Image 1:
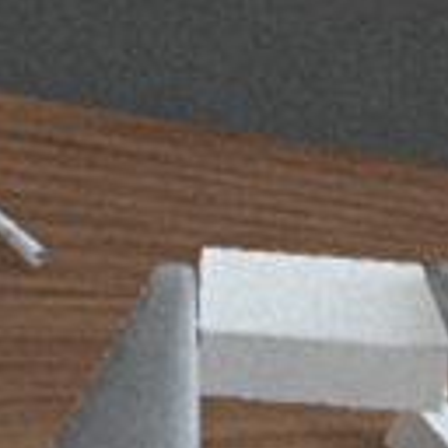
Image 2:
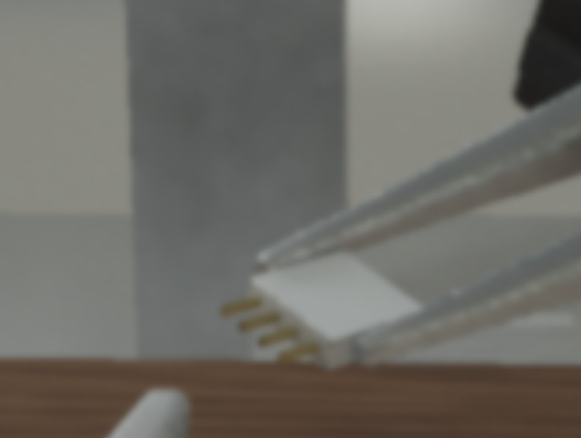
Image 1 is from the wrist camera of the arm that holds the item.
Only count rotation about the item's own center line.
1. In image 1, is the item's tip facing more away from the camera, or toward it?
away
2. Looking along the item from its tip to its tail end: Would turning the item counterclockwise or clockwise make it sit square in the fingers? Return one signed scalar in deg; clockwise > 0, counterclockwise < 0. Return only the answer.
4
